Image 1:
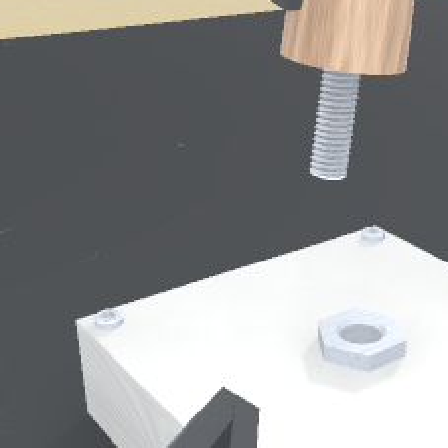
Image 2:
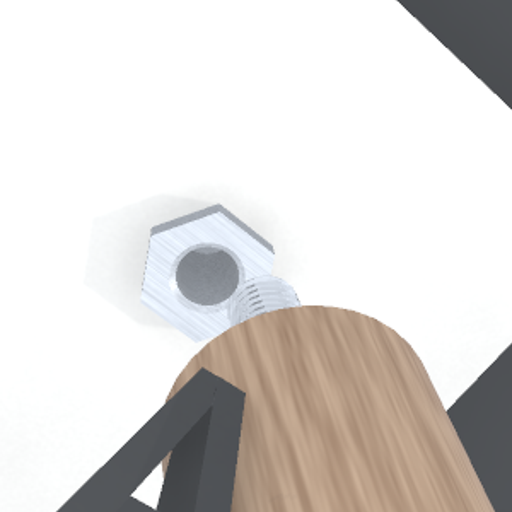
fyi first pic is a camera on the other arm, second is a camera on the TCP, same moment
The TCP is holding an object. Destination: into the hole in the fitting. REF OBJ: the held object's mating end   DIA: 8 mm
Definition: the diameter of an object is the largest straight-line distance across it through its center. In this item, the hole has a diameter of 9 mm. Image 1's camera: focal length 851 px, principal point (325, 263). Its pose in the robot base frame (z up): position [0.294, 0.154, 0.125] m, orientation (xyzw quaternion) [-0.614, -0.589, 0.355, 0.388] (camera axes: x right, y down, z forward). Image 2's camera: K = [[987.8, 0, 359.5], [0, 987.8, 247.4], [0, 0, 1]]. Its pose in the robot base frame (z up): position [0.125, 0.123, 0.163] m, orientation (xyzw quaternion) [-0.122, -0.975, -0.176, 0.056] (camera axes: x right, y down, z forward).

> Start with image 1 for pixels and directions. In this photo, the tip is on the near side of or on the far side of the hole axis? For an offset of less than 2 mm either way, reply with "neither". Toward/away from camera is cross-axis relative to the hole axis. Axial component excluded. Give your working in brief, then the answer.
Image 1: tip at (327, 173), hole at (361, 330)
Image 2: tip at (263, 306), hole at (207, 278)
Let g be the gap along the axis, d the offset away from image 1's camera, and s the offset to the right in image 1
s ≈ -8.1 mm
In image 1 it looks 31.8 mm out along the axis: 0.86 g + 0.52 d + 0.01 s = 31.8
In image 2 it looks 5.9 mm across the axis (right is positive): 0.99 d + 0.16 s = 5.9
Solving: g = 32.7 mm, d = 7.3 mm
So: far side
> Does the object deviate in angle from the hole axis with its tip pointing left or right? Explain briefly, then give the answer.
Tip at (327, 173)
30 mm back along its center line: (347, 24)
If it were straight, that would be at (331, 25)
The difference has a component of 16.6 px right
At about 5.24 px/mm, that's 16.6 / 5.24 = 3.2 mm
Its back end leans asin(3.2 / 30) = 6° that way, so its tip points left
So: left
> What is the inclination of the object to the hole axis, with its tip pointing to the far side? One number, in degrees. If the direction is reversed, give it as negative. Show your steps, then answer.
Tip at (327, 173)
30 mm back along its center line: (347, 24)
If it were straight, that would be at (331, 25)
The difference has a component of 2.0 px to the far side
At about 1.04 px/mm, that's 2.0 / 1.04 = 1.9 mm
Its back end leans asin(1.9 / 30) = 4° that way, so its tip points to the near side
So: -4
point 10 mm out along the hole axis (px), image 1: (362, 289)
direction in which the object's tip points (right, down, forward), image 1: [-0.13, 0.91, 0.39]
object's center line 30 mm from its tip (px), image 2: (314, 476)
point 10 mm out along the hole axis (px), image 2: (208, 305)
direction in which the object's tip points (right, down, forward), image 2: [-0.23, -0.41, 0.88]
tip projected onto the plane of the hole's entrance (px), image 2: (249, 216)
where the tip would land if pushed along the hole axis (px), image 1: (324, 312)
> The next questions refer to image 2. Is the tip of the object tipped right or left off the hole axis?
left
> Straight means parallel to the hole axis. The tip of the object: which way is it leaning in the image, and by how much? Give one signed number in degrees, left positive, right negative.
4°
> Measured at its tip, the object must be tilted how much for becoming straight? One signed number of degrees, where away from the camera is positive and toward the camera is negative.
+6°
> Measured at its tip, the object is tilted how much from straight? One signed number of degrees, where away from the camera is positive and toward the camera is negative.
-6°
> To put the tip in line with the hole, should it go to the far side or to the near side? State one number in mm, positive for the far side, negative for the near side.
8.8
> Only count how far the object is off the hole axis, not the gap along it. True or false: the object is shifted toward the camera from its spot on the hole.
True
